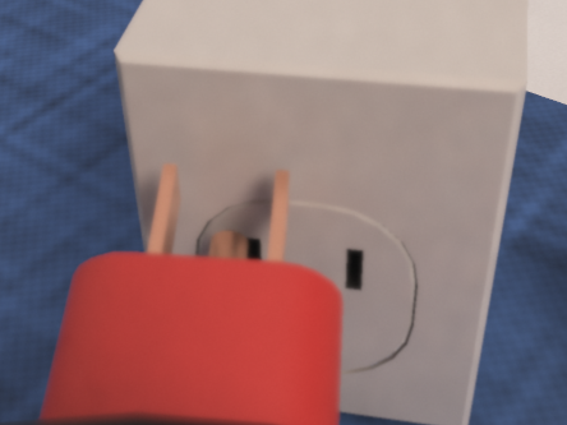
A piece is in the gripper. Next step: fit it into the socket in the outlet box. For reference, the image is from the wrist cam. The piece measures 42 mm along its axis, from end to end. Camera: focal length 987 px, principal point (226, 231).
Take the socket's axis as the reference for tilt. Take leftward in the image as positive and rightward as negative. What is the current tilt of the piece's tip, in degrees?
8.6°

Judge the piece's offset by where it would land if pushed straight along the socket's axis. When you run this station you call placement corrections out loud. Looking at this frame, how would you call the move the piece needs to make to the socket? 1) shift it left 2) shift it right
2

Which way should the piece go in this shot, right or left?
It should go right.

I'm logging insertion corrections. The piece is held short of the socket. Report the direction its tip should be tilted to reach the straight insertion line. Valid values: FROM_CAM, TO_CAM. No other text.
FROM_CAM

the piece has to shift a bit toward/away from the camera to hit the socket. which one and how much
away, 11.9 mm

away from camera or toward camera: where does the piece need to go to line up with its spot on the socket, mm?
away from camera, 11.9 mm

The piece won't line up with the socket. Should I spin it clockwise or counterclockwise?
Spin it 3.2° counterclockwise.
